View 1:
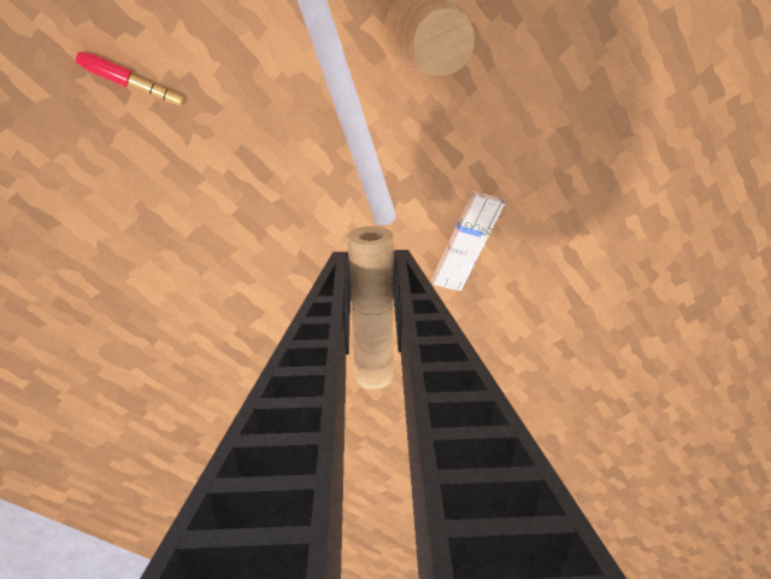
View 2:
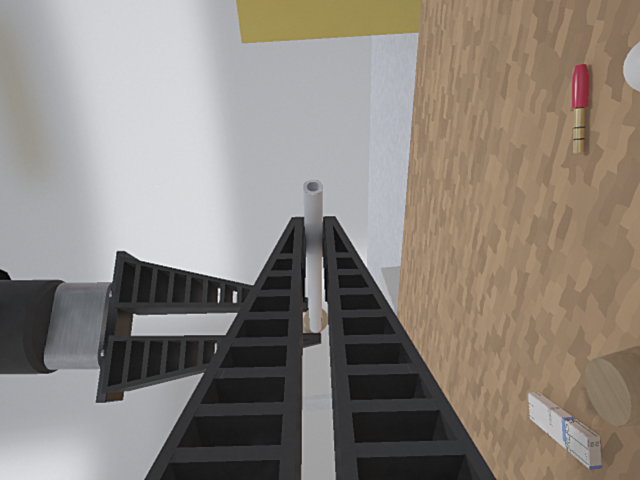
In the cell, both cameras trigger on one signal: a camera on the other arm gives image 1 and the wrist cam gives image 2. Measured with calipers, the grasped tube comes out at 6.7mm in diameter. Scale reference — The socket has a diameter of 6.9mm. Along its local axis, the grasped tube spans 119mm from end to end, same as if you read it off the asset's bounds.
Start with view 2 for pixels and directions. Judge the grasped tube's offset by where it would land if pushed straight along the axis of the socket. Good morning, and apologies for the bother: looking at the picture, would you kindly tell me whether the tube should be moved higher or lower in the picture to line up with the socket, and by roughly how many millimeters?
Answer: Higher, by 4.8 mm
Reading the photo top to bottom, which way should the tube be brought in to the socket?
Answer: Toward the top
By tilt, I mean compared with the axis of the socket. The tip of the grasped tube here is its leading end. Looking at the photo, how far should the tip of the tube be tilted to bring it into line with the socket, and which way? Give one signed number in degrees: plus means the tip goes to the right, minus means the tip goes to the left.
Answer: -5°
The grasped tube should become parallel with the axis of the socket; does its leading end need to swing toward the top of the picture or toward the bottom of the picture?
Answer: up
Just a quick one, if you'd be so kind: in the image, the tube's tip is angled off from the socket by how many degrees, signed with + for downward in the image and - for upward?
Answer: +16°
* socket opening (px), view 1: (370, 235)
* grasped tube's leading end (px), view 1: (385, 219)
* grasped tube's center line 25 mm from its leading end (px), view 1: (359, 142)
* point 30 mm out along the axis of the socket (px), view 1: (367, 137)
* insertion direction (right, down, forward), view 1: [0.01, 0.87, 0.50]
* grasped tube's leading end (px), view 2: (315, 326)
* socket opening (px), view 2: (316, 319)
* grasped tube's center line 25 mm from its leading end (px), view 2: (315, 307)
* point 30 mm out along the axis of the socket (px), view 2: (320, 312)
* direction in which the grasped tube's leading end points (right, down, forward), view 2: [0.00, 0.56, 0.83]
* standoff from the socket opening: 5.4 mm
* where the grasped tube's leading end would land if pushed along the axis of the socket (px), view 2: (314, 327)
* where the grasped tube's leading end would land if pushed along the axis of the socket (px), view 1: (386, 235)
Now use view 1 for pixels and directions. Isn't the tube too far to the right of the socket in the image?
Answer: Yes
